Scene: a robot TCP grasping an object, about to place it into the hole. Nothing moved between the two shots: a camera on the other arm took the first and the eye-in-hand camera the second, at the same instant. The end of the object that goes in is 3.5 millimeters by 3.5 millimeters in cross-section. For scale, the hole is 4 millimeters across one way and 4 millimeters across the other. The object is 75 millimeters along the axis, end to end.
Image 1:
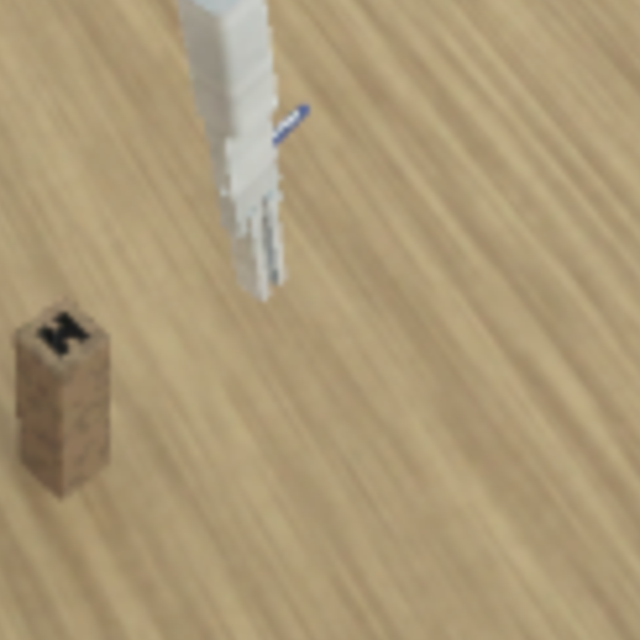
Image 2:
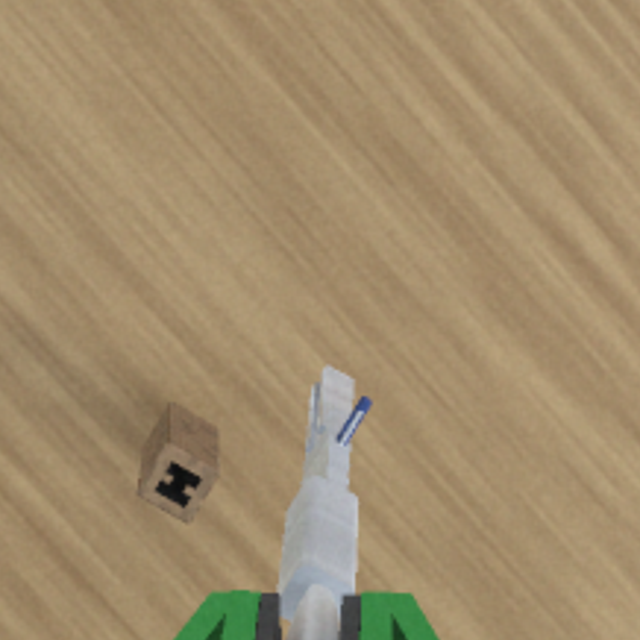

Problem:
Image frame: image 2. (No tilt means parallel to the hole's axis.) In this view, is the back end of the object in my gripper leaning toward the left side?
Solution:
Yes
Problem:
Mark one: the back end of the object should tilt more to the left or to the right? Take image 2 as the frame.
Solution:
right
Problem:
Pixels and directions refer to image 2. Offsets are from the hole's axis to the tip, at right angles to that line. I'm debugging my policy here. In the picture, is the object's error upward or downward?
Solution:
Upward
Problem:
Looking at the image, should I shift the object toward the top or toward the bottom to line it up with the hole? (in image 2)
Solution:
Shift it toward the bottom of the image.
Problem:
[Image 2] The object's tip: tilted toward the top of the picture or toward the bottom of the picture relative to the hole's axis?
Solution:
up
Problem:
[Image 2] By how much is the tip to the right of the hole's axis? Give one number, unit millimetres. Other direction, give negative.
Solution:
17.3
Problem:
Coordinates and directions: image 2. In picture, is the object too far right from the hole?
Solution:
Yes
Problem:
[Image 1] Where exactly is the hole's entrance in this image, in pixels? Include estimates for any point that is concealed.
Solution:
(62, 334)
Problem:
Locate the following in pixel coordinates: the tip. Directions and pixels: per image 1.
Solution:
(261, 282)
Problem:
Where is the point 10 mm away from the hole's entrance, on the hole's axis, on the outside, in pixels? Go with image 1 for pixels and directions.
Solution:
(62, 269)
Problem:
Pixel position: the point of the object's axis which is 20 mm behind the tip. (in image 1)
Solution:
(246, 175)
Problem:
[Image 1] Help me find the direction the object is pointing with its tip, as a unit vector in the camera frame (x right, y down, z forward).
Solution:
[0.12, 0.59, 0.80]
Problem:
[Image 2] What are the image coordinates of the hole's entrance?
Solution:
(178, 484)
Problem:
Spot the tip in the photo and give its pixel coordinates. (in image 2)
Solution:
(332, 384)
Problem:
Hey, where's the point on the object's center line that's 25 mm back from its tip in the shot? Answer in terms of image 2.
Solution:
(324, 480)
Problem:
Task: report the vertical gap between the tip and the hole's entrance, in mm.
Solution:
0.5
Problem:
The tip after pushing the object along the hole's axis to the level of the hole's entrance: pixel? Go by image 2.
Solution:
(332, 383)
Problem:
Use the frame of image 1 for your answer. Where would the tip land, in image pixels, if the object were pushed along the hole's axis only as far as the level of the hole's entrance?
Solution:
(261, 285)
